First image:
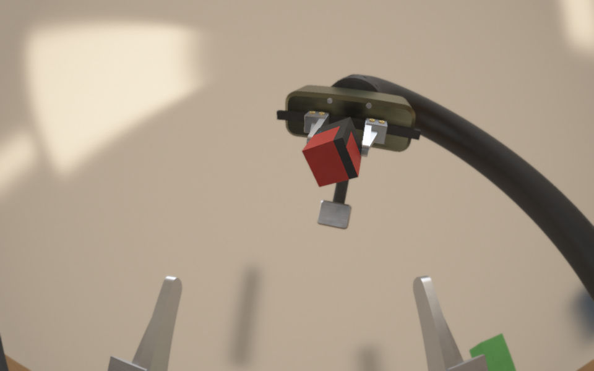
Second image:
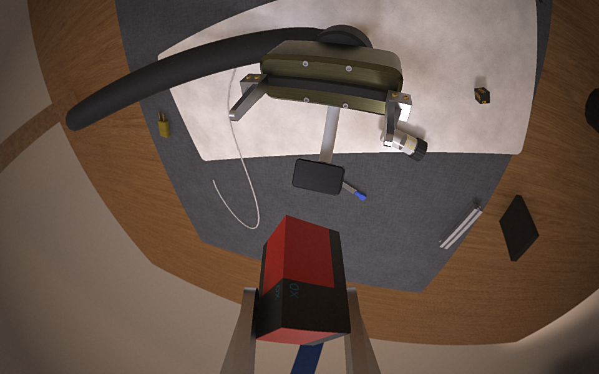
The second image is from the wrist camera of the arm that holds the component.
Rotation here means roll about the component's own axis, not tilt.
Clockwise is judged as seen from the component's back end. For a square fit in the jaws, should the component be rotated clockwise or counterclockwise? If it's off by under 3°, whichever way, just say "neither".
counterclockwise
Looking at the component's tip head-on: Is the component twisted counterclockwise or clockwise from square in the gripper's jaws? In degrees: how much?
counterclockwise, 27.4°
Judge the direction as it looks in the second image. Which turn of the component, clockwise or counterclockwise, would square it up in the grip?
counterclockwise
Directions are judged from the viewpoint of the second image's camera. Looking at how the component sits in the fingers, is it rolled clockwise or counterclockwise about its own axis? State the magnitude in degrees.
clockwise, 27.4°
